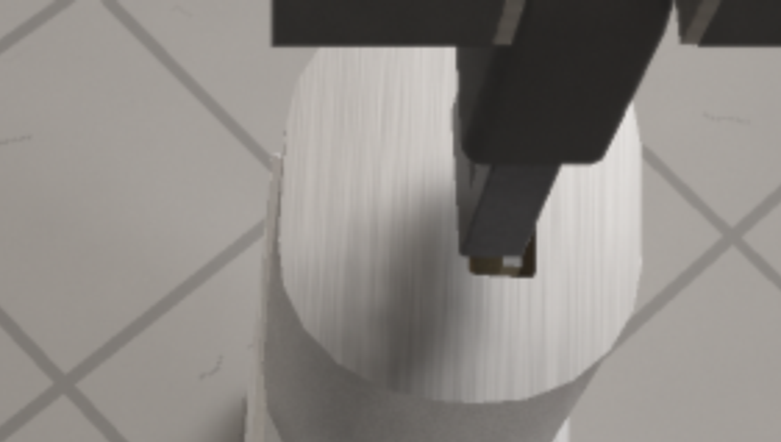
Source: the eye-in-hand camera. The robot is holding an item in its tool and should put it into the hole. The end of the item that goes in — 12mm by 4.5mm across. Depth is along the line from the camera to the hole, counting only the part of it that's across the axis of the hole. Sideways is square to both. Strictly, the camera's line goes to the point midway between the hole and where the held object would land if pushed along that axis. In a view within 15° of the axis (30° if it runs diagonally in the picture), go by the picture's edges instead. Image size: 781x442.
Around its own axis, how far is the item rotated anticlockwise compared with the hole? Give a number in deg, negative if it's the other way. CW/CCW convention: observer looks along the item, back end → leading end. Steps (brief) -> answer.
Across its leading end, its midline runs from (454, 183) to (517, 183)
Matched to the hole, that would run from (454, 181) to (517, 185)
So it's rolled about 4° anticlockwise
Answer: 4
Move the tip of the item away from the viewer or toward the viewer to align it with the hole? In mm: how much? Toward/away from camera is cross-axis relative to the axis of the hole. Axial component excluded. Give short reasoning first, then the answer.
Leading end at (486, 183), hole at (503, 201)
Gap along the axis ≈ 3.6 mm
Pushed straight in, it lands at (475, 211)
Its miss has a component of 18.7 px toward the viewer
Scale that way ≈ 11.97 px/mm
Offset = 18.7 / 11.97 = 1.6 mm
Answer: Away, 1.6 mm
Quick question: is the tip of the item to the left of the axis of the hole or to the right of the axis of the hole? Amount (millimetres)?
Left, 1.6 mm
